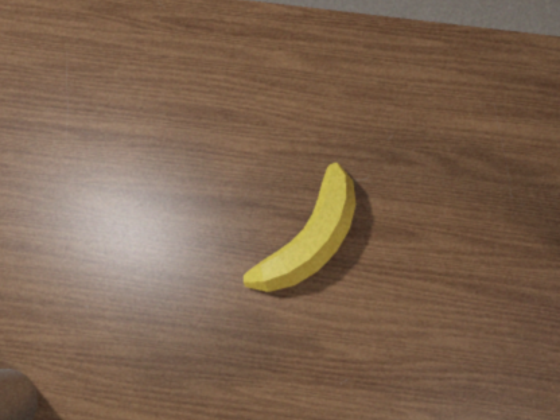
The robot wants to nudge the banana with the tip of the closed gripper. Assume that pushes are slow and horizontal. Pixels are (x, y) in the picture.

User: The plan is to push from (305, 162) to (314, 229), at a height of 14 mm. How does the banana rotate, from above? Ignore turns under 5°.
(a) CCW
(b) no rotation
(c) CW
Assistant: c
